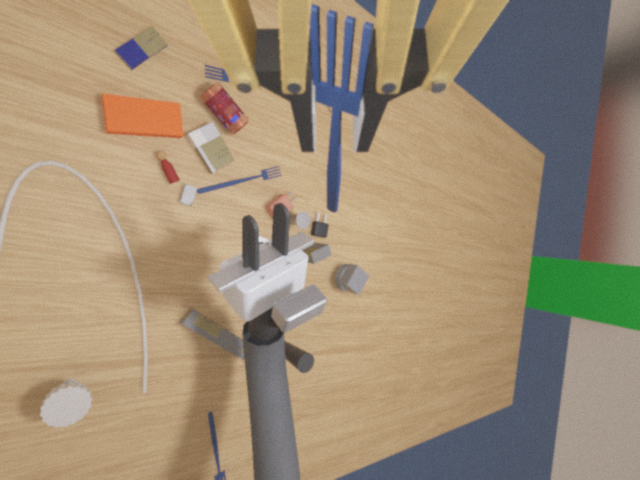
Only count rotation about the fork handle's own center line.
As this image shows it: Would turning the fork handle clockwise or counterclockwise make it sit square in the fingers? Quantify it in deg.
Counterclockwise, 23.5°

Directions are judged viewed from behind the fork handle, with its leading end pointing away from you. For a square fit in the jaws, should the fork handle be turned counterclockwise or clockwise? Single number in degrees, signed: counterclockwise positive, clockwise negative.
23.5

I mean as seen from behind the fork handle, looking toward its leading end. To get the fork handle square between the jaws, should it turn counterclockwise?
Yes
